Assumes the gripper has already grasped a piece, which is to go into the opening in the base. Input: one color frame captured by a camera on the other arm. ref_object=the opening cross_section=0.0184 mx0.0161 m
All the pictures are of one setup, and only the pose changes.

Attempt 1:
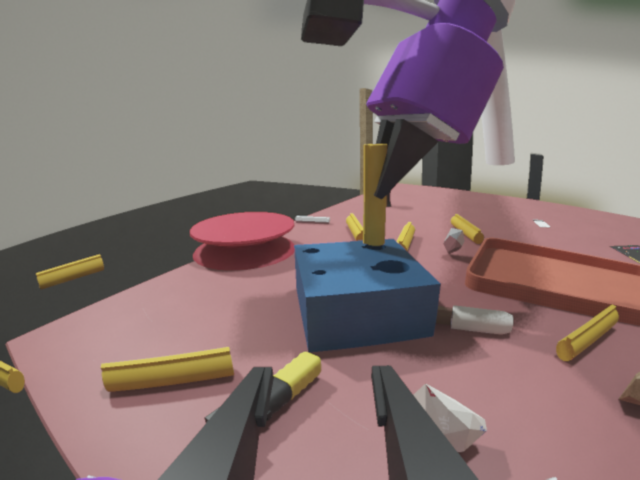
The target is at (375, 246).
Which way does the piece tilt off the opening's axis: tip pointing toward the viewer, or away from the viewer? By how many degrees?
0.0 deg
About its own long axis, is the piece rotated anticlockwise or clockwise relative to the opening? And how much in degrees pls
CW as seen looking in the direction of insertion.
0.0 deg

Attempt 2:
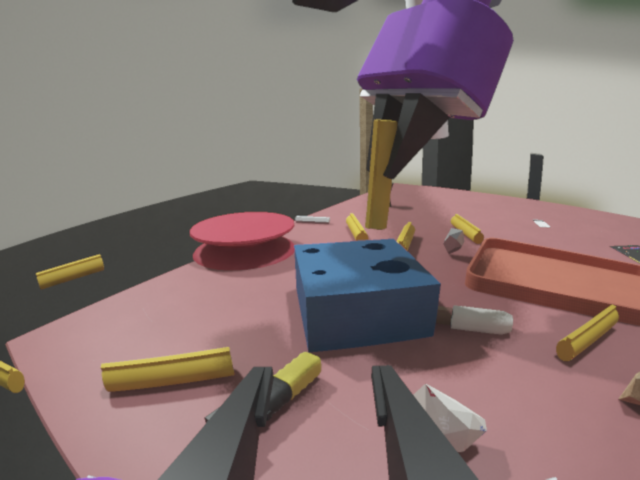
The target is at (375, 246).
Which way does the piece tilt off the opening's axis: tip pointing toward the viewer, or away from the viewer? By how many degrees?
away, 2.8 deg
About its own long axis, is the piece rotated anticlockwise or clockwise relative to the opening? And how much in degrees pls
anticlockwise, 25.2 deg

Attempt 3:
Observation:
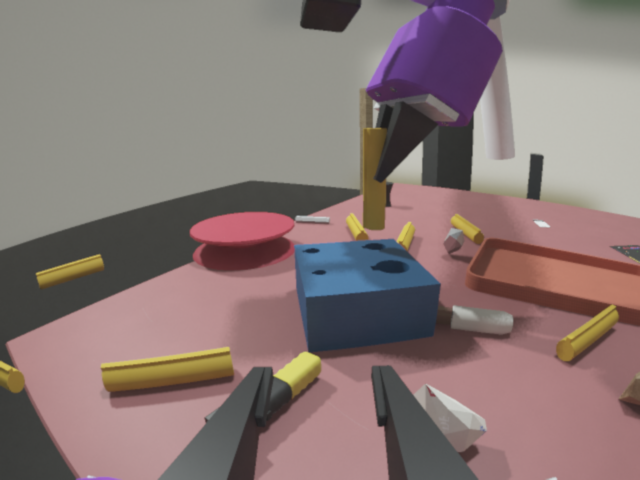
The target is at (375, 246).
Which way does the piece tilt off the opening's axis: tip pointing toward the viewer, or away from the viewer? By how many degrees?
0.0 deg
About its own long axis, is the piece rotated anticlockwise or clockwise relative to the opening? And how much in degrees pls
clockwise, 10.8 deg

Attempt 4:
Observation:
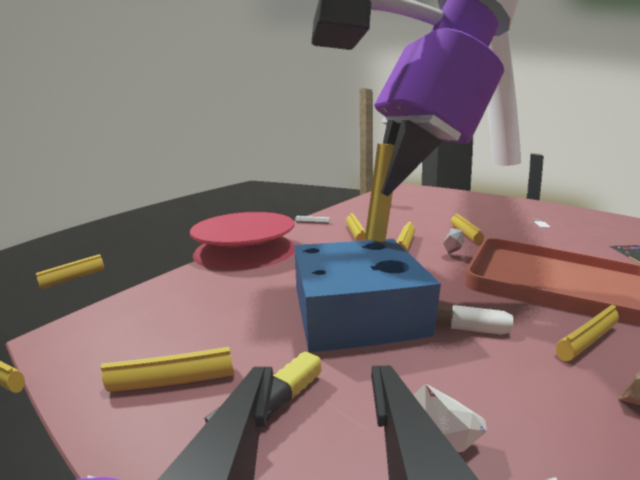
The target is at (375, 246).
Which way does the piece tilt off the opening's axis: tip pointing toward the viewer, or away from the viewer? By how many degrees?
toward, 6.3 deg
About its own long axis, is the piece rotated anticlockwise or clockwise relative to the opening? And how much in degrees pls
clockwise, 16.9 deg

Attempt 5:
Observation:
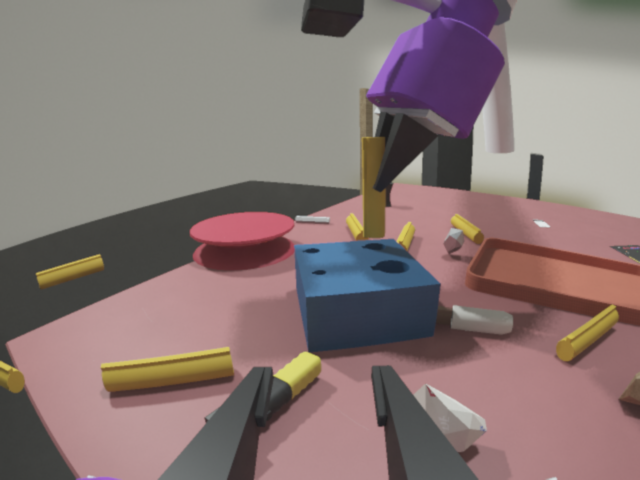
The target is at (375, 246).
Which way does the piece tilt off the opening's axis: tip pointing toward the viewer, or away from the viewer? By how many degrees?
toward, 4.1 deg
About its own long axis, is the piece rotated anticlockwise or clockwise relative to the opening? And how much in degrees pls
0.0 deg

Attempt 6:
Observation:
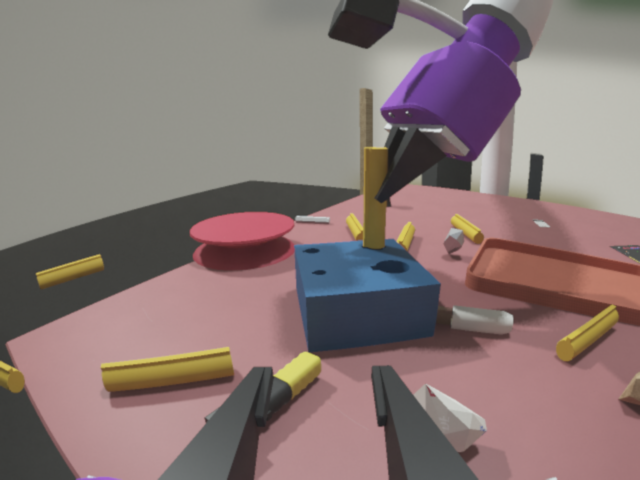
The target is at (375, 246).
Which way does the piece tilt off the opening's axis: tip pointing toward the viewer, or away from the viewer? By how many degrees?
0.0 deg
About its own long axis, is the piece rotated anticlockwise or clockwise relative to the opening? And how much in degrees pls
0.0 deg
